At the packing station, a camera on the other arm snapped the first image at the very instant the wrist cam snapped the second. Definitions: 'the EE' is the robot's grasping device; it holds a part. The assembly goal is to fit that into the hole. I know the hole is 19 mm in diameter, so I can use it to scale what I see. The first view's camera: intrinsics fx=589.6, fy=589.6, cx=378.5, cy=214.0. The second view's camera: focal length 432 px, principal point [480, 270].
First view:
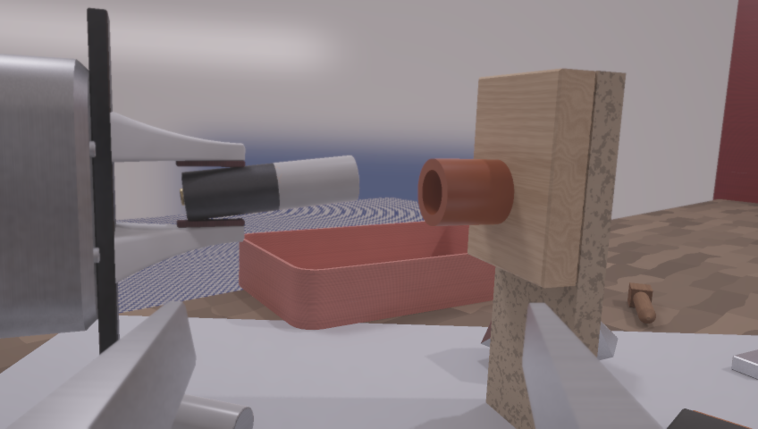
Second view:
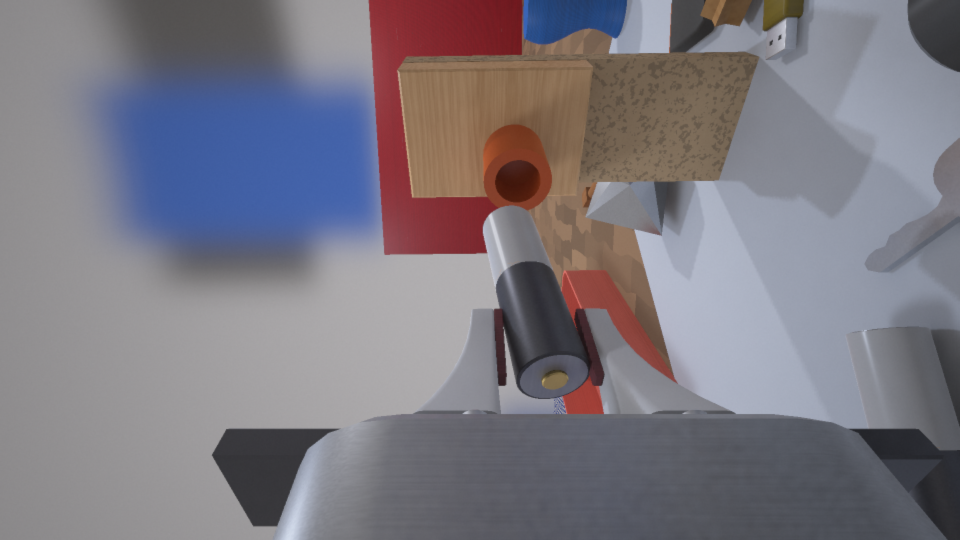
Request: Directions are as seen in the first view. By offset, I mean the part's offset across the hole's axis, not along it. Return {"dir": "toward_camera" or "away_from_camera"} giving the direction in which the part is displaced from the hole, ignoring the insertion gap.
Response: {"dir": "away_from_camera"}
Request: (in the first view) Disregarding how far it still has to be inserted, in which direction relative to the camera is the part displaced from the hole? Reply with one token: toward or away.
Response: away
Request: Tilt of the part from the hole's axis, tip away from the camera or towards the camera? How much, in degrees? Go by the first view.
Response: Towards, 4°
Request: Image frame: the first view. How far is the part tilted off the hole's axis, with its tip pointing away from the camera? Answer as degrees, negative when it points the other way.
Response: -4
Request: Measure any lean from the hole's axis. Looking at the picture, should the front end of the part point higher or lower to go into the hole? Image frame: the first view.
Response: lower
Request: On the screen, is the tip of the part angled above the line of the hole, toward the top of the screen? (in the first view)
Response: Yes
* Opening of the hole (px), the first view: [431, 192]
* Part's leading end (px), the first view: [353, 178]
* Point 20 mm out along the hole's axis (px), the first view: [387, 192]
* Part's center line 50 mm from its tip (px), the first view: [225, 192]
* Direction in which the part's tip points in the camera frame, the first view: [0.95, -0.12, 0.28]
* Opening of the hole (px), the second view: [517, 181]
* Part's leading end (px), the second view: [508, 227]
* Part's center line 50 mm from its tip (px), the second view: [539, 331]
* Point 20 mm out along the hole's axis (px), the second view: [521, 204]
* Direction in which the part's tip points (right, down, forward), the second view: [-0.12, -0.63, 0.77]
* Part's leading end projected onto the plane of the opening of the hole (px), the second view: [503, 186]
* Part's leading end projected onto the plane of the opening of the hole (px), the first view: [430, 178]
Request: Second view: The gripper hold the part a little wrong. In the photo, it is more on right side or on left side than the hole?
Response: Left side
